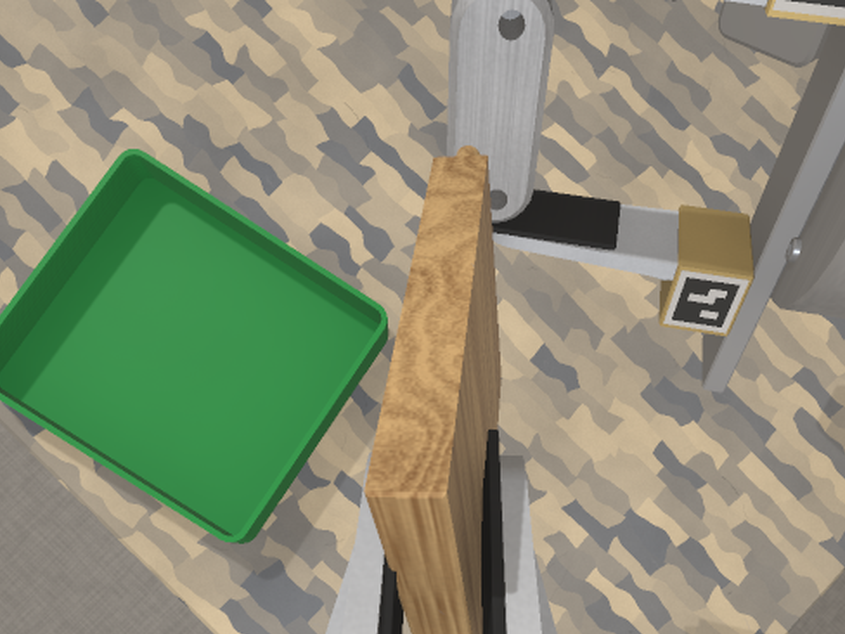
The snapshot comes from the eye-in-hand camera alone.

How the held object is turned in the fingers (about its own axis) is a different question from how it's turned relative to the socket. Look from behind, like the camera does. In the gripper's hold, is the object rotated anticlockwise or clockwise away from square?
It's rotated anticlockwise by 7 degrees.
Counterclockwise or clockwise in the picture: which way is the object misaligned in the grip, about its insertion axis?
counterclockwise
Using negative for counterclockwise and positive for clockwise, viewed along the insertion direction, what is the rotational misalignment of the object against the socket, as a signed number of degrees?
-8°
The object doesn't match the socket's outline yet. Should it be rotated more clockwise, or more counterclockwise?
It should be rotated more clockwise.
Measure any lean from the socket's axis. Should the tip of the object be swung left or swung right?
It should be swung left.
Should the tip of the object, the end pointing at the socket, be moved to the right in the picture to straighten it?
No
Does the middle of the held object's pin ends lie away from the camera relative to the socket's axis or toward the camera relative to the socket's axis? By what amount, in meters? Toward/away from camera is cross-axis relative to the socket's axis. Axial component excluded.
Away, 0.0060 m
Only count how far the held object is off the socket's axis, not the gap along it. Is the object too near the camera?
No
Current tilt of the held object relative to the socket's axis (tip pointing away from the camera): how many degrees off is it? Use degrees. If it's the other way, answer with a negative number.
1
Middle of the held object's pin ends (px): (476, 249)
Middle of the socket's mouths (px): (503, 121)
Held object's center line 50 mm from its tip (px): (451, 458)
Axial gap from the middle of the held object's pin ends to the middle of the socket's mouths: 0.0341 m
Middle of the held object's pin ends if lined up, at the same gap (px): (506, 218)
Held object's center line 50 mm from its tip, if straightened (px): (473, 462)
